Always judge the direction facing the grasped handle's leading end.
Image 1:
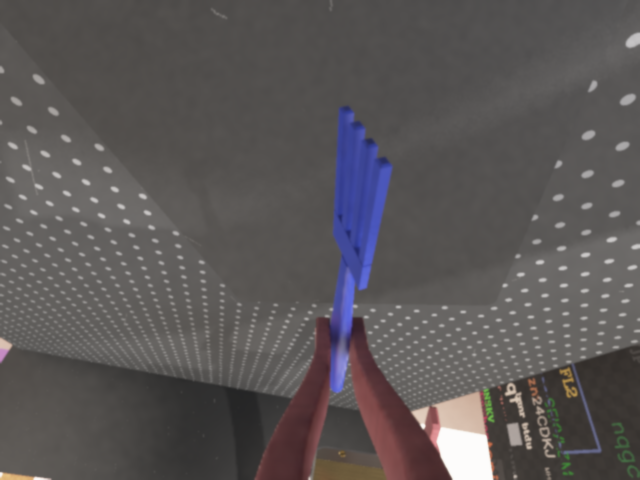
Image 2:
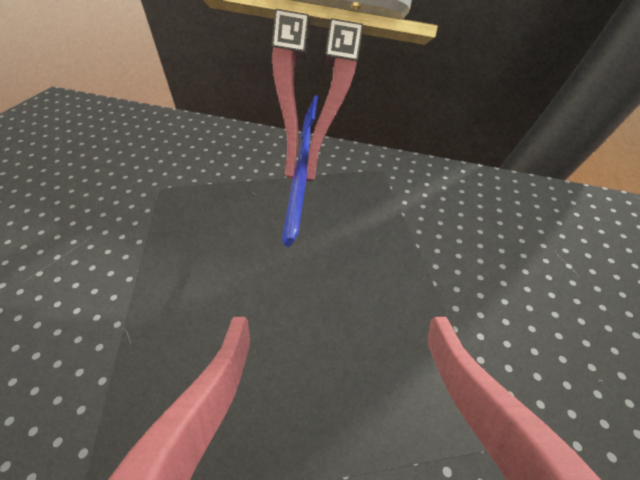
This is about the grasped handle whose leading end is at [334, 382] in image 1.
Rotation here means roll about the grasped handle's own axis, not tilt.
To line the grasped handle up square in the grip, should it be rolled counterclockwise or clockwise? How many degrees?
18° counterclockwise
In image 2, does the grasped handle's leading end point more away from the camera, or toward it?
Toward
